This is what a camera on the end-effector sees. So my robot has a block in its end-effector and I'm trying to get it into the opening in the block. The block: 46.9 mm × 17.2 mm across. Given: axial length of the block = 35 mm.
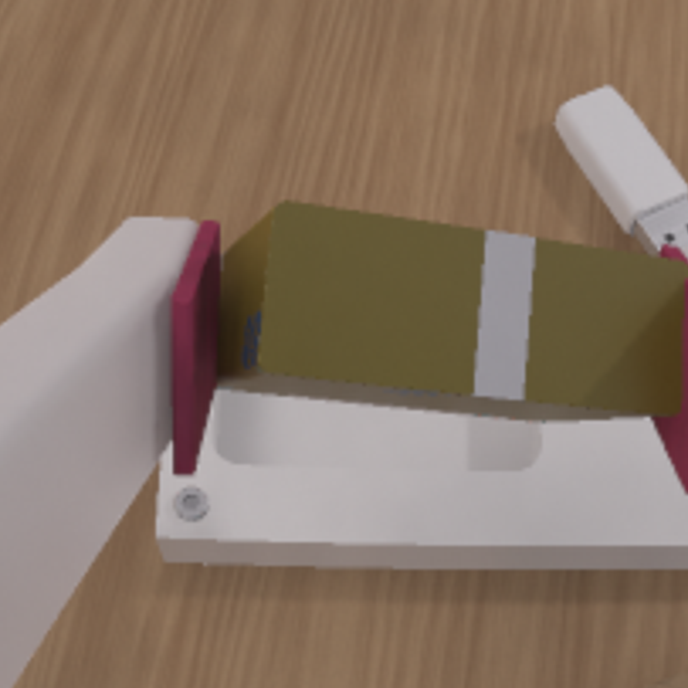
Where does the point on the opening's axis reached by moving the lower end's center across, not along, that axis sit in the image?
(394, 260)
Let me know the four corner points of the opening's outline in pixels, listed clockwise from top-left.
(218, 329), (536, 338), (543, 471), (209, 463)
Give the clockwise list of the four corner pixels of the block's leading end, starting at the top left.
(218, 250), (562, 297), (552, 423), (203, 387)
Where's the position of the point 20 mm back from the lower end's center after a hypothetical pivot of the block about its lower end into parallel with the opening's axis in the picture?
(401, 262)
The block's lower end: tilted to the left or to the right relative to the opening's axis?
Left
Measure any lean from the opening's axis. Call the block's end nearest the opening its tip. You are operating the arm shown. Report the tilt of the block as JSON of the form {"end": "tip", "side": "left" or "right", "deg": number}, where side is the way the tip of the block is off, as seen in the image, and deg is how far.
{"end": "tip", "side": "left", "deg": 15.9}
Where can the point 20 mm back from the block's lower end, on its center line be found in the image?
(441, 326)
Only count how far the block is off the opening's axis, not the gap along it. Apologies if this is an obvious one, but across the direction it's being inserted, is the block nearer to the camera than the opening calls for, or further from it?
nearer
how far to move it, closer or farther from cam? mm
farther, 11.8 mm
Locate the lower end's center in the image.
(391, 340)
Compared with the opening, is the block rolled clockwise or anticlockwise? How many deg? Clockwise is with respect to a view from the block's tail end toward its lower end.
1.1 degrees clockwise
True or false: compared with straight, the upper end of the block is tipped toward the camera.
True
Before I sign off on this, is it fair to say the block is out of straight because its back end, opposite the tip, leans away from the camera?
No
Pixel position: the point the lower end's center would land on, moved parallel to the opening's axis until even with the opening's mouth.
(375, 467)
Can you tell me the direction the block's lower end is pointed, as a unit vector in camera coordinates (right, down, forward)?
[-0.32, 0.09, 0.94]
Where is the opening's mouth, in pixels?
(377, 399)
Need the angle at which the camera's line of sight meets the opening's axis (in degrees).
24.1
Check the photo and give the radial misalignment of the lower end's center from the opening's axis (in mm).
11.9
